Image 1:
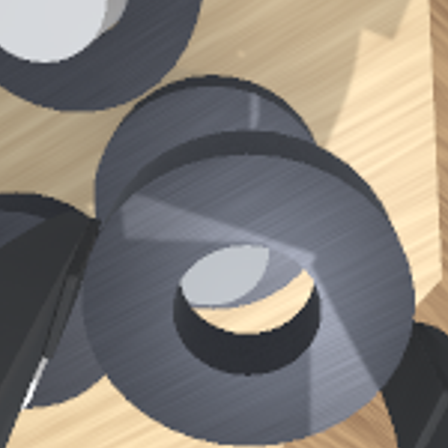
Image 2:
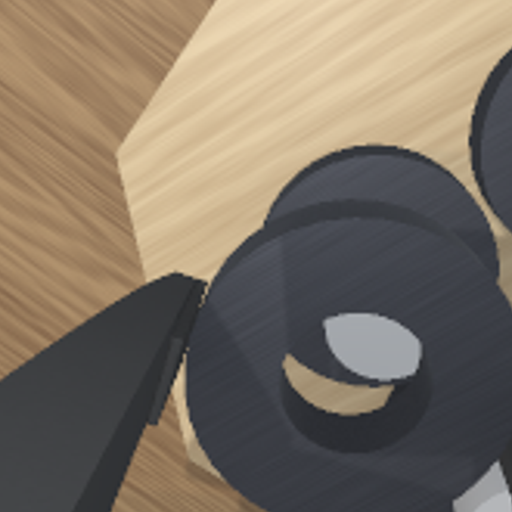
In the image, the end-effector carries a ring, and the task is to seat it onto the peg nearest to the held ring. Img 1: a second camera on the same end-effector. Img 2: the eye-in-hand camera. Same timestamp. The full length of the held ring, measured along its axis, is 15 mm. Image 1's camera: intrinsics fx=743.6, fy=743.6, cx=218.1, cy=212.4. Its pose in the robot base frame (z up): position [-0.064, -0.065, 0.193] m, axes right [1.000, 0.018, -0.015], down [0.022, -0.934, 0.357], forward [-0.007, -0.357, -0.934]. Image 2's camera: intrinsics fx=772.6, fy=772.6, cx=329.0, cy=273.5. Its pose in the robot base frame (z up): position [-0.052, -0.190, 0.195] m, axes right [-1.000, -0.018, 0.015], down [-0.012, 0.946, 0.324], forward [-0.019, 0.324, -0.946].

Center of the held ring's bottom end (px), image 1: x=246, y=274
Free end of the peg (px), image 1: x=208, y=251
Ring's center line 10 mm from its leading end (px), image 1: x=246, y=299
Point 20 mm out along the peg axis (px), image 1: x=205, y=295
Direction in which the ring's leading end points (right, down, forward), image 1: [0.04, -0.38, 0.92]
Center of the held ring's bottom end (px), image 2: x=351, y=351
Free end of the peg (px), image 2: x=387, y=323
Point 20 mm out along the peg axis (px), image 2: x=396, y=366
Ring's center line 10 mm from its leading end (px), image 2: x=354, y=373
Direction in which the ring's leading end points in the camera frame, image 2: [-0.04, -0.30, 0.95]
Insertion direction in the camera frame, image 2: [-0.01, -0.32, 0.95]
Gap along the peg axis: 12.3 mm
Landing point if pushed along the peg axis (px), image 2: x=348, y=326
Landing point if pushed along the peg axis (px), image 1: x=245, y=249
